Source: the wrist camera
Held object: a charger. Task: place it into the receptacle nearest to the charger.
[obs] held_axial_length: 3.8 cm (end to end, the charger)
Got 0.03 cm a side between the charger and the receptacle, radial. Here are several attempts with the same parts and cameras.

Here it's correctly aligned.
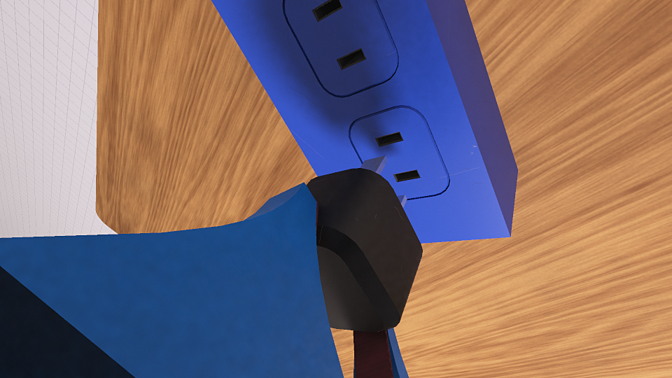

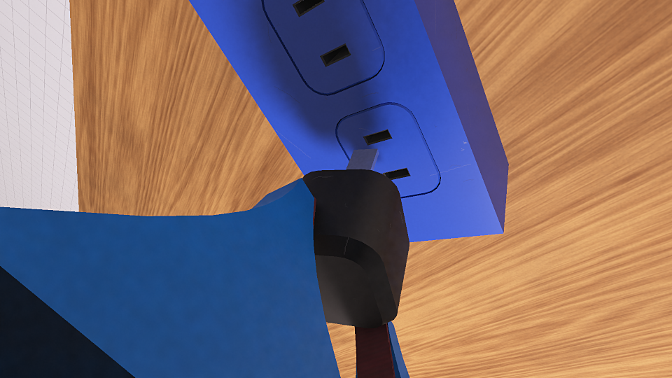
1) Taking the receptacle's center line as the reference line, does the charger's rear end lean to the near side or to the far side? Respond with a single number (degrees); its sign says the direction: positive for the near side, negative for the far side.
-0.5

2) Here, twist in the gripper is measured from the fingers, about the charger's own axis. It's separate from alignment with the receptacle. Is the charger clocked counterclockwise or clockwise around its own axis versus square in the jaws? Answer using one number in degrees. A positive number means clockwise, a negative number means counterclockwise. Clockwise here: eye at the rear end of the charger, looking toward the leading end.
15.8

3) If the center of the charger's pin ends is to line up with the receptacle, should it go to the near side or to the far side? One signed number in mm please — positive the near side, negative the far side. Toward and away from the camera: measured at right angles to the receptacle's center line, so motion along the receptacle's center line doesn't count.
1

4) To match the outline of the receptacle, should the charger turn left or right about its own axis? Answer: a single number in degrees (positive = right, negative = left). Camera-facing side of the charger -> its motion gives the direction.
-16.1

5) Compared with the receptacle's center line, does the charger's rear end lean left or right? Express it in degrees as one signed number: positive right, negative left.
6.0

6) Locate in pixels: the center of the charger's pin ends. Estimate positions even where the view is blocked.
x=371, y=170

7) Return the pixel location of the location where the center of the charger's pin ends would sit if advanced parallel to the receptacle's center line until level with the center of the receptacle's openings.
x=379, y=155

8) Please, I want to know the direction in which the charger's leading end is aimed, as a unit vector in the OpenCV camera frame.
[0.28, -0.67, 0.68]

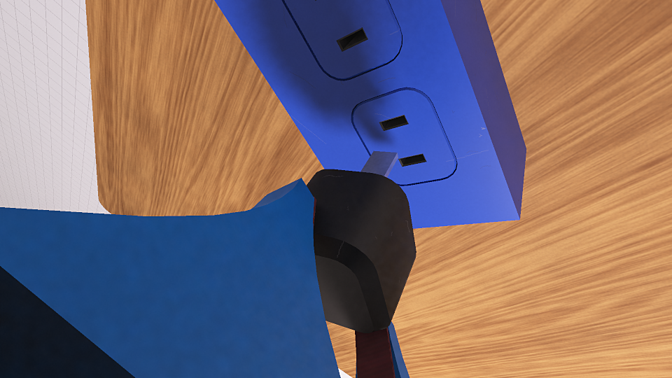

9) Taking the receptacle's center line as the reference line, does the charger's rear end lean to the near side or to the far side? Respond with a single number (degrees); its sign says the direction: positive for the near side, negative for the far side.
-1.0

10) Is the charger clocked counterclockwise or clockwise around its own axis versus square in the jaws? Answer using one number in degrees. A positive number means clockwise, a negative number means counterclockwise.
17.3

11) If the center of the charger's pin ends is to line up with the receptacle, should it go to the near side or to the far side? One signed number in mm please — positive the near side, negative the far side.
2

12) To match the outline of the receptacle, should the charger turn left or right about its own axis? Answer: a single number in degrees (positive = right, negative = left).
-17.1

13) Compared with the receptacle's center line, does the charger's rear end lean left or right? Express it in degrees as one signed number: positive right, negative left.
-2.2

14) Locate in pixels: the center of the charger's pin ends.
x=390, y=173

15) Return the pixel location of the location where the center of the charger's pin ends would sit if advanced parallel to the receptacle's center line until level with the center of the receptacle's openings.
x=401, y=148

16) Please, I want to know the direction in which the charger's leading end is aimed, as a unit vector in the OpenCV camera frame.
[0.43, -0.65, 0.63]

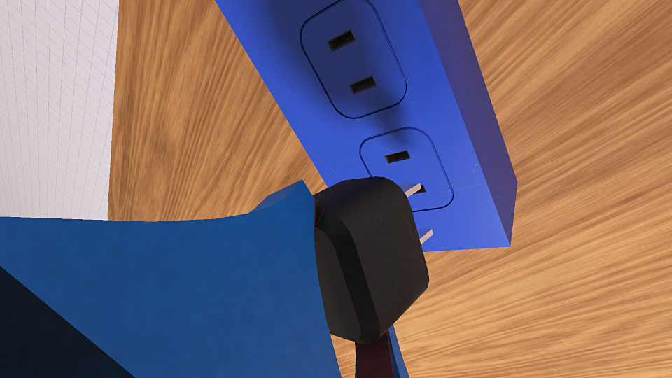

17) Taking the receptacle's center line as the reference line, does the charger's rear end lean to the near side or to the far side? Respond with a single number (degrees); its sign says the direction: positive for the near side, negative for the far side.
6.8

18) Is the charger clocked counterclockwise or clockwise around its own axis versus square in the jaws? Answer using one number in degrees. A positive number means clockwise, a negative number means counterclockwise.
-1.8

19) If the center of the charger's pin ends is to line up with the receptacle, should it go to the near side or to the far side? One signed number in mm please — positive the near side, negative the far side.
-5

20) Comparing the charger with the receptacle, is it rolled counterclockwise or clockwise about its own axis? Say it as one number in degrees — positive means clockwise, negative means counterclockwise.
0.3

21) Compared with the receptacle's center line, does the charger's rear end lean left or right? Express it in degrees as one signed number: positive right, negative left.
-20.0

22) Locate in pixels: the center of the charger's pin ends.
x=417, y=208

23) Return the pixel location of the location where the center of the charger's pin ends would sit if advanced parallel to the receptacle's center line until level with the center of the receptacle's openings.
x=431, y=172

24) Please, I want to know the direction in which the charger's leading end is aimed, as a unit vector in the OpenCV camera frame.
[0.67, -0.35, 0.66]

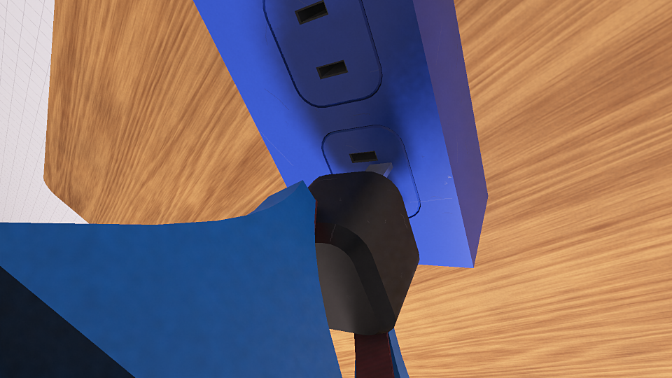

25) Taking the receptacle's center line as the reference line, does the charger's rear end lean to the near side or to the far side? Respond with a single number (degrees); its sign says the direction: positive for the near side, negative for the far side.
2.4

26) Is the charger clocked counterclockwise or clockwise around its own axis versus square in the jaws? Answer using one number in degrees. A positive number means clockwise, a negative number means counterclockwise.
7.4

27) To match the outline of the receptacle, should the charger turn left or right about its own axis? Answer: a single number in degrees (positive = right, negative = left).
0.5

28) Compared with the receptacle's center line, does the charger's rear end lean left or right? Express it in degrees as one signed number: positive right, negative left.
-1.7

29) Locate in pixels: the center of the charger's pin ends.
x=388, y=185

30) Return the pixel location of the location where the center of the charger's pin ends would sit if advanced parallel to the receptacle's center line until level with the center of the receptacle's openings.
x=388, y=184

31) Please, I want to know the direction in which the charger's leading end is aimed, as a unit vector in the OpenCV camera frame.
[0.42, -0.55, 0.72]

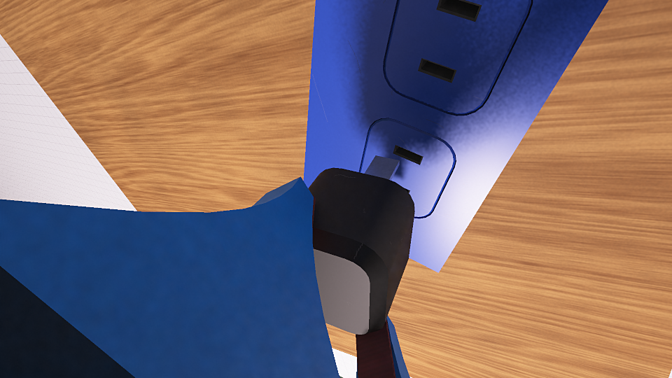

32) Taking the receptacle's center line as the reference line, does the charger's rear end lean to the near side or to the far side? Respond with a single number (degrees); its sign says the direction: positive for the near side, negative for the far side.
3.5

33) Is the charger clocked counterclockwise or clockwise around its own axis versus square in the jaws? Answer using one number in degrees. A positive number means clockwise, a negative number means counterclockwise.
27.7

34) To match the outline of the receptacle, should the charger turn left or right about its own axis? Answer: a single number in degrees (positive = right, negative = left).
11.3

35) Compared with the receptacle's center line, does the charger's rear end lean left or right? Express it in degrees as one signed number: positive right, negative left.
3.4

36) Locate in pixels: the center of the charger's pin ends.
x=386, y=179

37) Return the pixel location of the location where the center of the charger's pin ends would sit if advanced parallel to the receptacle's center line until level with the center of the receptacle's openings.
x=393, y=169

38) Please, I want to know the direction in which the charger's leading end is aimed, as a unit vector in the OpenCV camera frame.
[0.41, -0.60, 0.69]

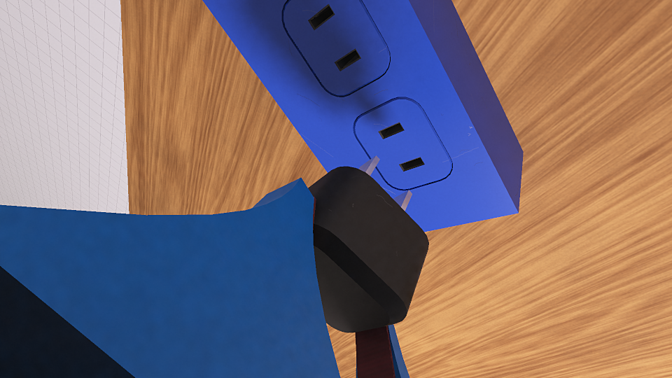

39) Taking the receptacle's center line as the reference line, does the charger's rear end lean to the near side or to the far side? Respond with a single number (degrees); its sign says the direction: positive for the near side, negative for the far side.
-0.2

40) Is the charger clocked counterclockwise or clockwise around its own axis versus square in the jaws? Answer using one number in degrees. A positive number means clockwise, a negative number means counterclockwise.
-19.2

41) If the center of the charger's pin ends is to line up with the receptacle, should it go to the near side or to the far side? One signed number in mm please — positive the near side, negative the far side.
-2

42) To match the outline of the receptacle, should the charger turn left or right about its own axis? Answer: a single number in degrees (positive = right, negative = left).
12.4

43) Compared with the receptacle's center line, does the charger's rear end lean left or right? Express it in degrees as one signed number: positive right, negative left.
-0.6

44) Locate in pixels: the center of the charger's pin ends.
x=386, y=179

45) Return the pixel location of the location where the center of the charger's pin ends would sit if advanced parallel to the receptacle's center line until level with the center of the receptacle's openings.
x=404, y=144

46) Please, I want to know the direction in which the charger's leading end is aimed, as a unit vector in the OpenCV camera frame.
[0.41, -0.60, 0.69]

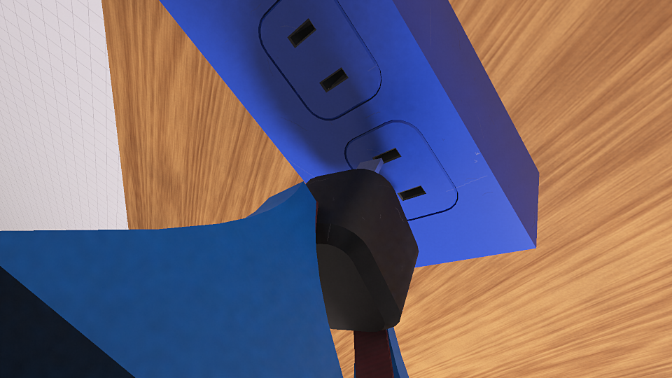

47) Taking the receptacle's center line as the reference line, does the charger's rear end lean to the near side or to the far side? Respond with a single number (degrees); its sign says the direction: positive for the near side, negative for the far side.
3.3

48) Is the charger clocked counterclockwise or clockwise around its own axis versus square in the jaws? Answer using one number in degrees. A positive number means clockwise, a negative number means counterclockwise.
3.6

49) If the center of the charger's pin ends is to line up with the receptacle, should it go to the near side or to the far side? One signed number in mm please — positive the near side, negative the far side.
3

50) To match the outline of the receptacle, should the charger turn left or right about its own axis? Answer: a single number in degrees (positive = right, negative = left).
-12.7

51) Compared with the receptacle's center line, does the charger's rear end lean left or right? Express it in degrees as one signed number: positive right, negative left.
2.1

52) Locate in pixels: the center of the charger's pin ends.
x=380, y=181

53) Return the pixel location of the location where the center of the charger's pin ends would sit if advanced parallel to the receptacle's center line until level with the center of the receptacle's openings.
x=383, y=176

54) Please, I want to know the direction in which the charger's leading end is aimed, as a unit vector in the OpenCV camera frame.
[0.36, -0.58, 0.73]
